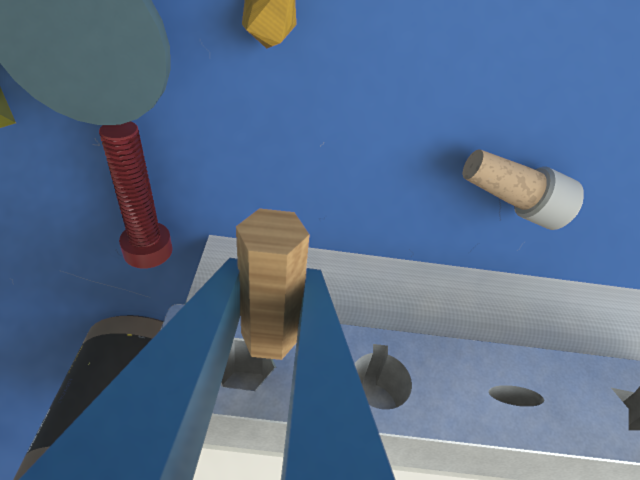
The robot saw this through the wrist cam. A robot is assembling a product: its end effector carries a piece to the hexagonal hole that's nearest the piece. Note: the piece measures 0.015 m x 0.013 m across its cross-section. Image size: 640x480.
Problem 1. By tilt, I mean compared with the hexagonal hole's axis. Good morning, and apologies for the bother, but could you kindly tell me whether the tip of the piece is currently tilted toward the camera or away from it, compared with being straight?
Toward

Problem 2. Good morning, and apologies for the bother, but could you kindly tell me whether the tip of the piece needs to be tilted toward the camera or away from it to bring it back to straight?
Away

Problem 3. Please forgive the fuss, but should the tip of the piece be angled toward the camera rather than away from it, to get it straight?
No

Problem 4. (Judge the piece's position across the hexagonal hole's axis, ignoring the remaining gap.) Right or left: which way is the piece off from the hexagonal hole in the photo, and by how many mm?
Right, 7 mm

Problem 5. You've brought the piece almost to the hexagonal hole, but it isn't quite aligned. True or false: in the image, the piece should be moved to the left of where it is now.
True

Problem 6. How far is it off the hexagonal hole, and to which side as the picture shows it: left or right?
7 mm to the right

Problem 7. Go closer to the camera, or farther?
Farther.
